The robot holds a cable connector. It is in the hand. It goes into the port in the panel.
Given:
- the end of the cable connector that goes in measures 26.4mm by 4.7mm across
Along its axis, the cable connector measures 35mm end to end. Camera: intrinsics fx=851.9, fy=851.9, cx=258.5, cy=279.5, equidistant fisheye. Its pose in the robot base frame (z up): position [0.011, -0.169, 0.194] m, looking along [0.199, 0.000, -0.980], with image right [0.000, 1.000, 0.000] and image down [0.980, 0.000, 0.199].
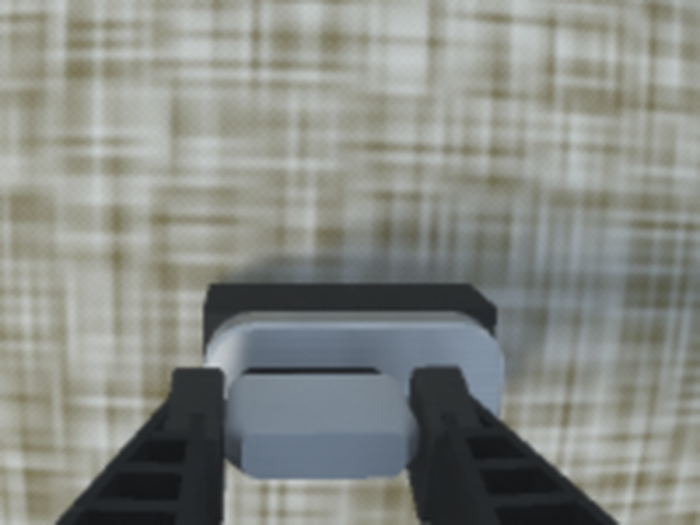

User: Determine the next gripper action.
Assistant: It's lined up and straight, so guide it straight in.
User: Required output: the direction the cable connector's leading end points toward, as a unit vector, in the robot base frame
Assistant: [0.00, -0.01, -1.00]
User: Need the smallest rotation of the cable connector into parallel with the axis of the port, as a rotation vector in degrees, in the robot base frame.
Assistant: [0, 0, 0]
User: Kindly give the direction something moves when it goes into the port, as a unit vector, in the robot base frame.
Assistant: [0.00, 0.00, -1.00]
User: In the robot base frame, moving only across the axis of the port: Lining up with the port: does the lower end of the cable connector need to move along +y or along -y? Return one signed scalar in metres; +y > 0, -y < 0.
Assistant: 0.000
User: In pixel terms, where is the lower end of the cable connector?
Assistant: [310, 384]
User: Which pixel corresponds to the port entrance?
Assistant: [310, 383]
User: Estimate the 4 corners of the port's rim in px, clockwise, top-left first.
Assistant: [241, 370], [379, 369], [378, 395], [242, 396]
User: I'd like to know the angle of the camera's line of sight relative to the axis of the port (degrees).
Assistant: 18.7 degrees
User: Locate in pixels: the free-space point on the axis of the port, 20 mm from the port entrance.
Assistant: [317, 419]
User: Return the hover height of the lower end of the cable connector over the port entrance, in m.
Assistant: 0.001 m
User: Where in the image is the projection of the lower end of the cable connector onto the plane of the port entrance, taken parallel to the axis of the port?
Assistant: [310, 382]
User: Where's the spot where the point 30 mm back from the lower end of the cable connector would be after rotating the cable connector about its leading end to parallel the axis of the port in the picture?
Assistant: [321, 444]
